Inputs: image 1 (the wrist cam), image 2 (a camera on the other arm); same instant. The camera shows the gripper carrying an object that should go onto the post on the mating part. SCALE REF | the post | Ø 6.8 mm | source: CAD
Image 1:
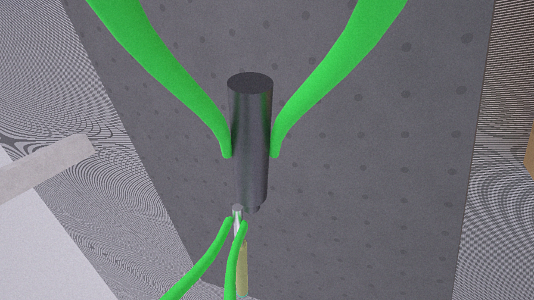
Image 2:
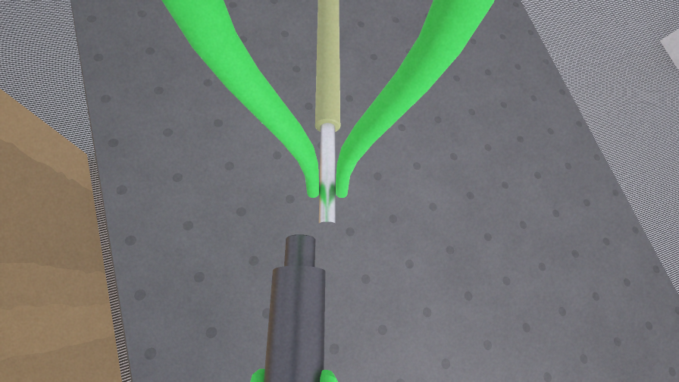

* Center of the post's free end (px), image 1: (237, 207)
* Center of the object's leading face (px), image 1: (251, 206)
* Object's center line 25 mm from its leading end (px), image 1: (250, 180)
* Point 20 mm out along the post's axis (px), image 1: (235, 186)
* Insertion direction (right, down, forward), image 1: [-0.04, 0.76, 0.65]
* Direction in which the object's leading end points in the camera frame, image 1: [-0.04, 0.74, 0.67]
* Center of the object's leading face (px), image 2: (300, 238)
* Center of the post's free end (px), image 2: (327, 224)
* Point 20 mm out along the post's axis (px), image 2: (326, 276)
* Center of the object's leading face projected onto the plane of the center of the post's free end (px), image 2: (301, 223)
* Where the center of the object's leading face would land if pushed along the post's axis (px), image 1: (251, 212)
